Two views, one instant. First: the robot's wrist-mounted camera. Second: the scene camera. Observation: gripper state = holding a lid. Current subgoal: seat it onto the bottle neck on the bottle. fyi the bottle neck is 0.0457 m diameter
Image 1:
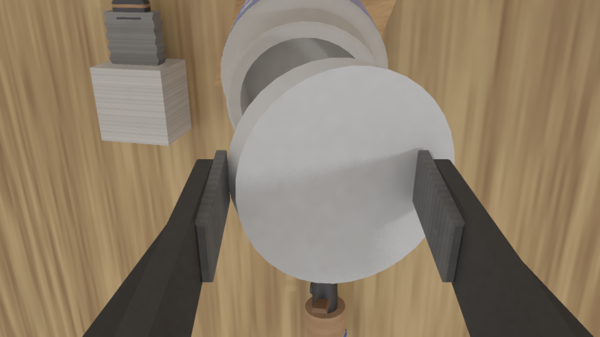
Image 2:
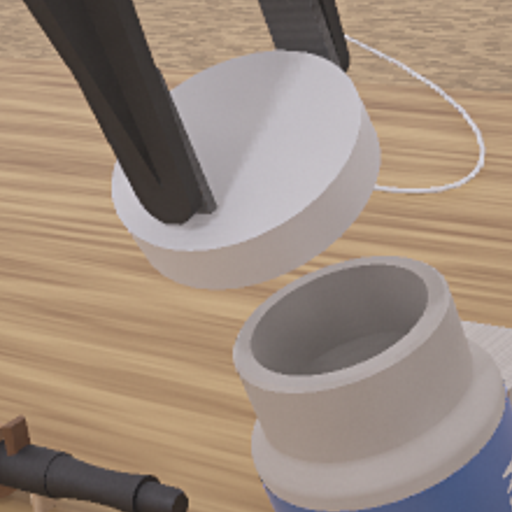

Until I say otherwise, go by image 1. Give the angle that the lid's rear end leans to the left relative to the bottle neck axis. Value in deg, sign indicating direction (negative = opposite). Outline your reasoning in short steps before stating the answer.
Leading end at (333, 164)
10 mm back along its center line: (348, 180)
If it were straight, that would be at (335, 186)
The difference has a component of 13.0 px to the right
At about 4.7 px/mm, that's 13.0 / 4.7 = 2.8 mm
Its rear end leans asin(2.8 / 10) = 16° that way, so its leading end points to the left
Answer: -16

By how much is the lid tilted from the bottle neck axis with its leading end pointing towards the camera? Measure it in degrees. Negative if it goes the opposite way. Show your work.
Leading end at (333, 164)
10 mm back along its center line: (348, 180)
If it were straight, that would be at (335, 186)
The difference has a component of 4.2 px nearer to the camera
At about 4.05 px/mm, that's 4.2 / 4.05 = 1.0 mm
Its rear end leans asin(1.0 / 10) = 6° that way, so its leading end points further from the camera
Answer: -6

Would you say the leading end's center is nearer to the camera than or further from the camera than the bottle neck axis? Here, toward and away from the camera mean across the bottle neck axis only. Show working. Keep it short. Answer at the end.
Image 1: leading end at (333, 164), bottle neck at (305, 102)
Image 2: leading end at (256, 187), bottle neck at (338, 317)
Let g be the gap along the axis, d the offset away from image 1's camera, and s the offset to the right in image 1
s ≈ 5.5 mm
In image 1 it looks 14.5 mm out along the axis: 0.36 g + 0.93 d - 0.05 s = 14.5
In image 2 it looks 28.3 mm out along the axis: 0.86 g + 0.32 d - 0.39 s = 28.3
Solving: g = 34.5 mm, d = 2.6 mm
Answer: Further

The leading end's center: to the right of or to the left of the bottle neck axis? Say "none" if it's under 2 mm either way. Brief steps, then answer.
Leading end at (333, 164), bottle neck at (305, 102)
Gap along the axis ≈ 34.5 mm
Pushed straight on, it lands at (325, 109)
Its miss has a component of 19.3 px to the right
Scale that way ≈ 3.49 px/mm
Offset = 19.3 / 3.49 = 5.5 mm
Answer: Right
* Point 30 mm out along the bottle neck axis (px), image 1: (307, 148)
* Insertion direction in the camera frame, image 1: [0.00, -0.47, 0.88]
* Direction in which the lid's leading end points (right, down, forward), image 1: [-0.26, -0.33, 0.91]
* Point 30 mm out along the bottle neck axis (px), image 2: (289, 191)
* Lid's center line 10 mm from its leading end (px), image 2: (236, 151)
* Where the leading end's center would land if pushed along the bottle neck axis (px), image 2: (315, 334)
